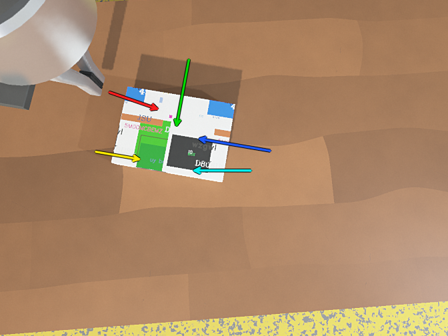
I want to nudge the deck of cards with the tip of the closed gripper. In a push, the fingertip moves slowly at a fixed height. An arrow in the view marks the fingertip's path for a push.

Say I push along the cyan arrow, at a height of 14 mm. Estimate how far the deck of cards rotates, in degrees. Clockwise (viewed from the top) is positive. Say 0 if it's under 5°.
16
